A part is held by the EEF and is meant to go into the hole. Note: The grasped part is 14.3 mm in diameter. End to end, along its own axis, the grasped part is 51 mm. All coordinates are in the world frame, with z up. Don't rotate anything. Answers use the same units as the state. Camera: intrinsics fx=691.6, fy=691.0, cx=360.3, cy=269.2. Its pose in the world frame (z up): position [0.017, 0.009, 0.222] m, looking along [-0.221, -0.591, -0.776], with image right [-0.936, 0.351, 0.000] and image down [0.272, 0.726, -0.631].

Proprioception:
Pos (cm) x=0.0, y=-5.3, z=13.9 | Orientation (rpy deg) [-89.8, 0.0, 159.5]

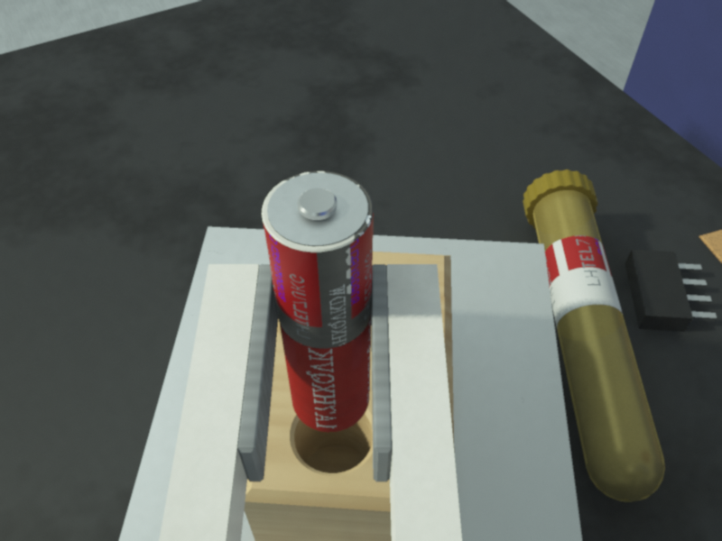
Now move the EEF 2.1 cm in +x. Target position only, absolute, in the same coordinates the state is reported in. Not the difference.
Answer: x=2.1, y=-5.3, z=13.9

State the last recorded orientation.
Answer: [-89.8, 0.0, 159.5]
